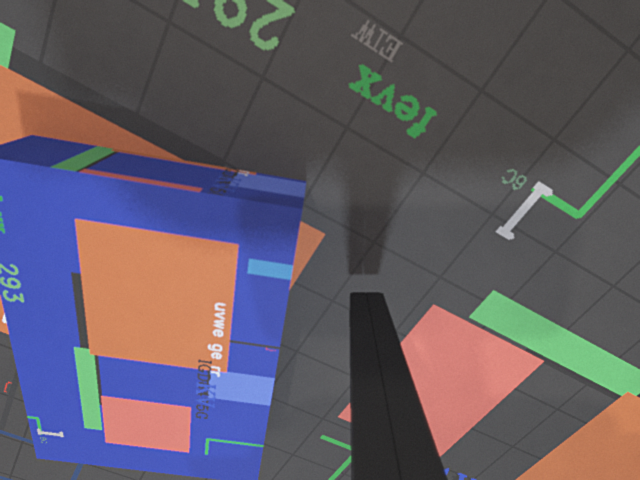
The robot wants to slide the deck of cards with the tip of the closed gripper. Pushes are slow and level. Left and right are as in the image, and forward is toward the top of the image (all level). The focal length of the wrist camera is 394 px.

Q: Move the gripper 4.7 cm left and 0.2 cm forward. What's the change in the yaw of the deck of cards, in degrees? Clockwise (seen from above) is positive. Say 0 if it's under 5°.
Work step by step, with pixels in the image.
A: The push goes from [365, 300] to [172, 294].
In the image, it goes mostly left.
The center of mass is at [159, 332].
The push's line passes above the center of mass.
Pushing left, above the center of mass, turns it counterclockwise.
Answer: -20
